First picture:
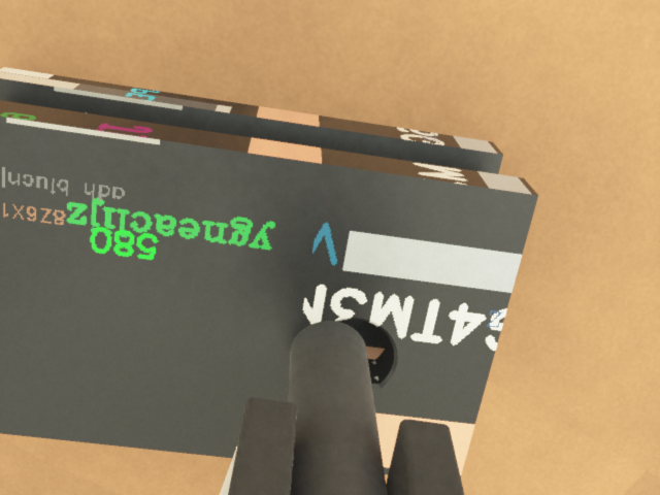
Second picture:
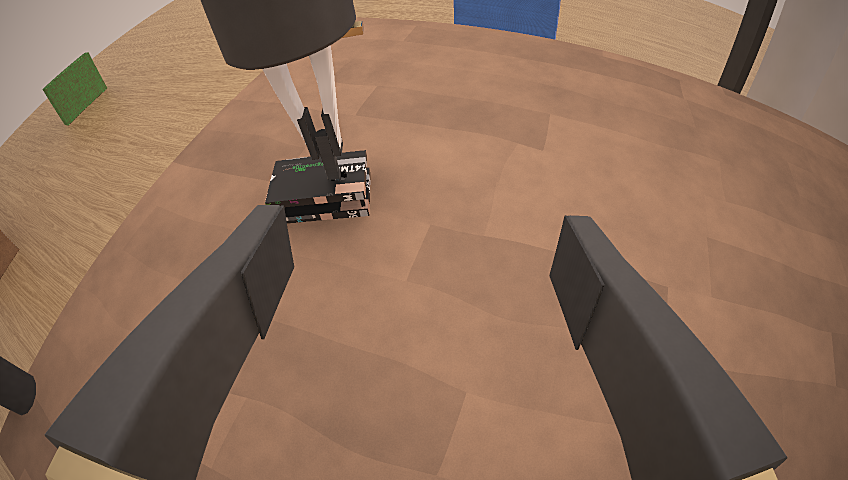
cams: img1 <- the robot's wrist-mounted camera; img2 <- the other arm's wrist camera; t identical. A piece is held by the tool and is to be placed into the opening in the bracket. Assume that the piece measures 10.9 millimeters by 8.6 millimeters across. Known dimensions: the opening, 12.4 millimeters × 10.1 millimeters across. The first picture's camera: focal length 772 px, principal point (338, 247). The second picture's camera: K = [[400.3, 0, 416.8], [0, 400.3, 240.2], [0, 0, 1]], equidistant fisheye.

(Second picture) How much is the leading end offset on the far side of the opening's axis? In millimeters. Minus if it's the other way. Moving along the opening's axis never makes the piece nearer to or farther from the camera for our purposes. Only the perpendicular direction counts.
1.3

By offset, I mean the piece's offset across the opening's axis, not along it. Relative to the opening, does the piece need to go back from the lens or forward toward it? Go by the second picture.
Forward toward the lens, 1.3 mm.

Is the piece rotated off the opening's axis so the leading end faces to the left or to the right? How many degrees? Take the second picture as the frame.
0°
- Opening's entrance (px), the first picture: (351, 359)
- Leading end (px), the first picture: (328, 354)
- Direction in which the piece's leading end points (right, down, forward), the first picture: [-0.04, -0.39, 0.92]
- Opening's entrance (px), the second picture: (338, 176)
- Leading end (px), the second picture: (334, 176)
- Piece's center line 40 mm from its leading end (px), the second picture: (322, 136)
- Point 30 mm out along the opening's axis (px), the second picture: (330, 147)
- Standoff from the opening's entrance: 0.1 mm
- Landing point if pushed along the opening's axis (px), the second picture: (334, 176)
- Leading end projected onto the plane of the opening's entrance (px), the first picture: (328, 354)

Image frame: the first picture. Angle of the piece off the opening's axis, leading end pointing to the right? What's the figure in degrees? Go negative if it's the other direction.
0
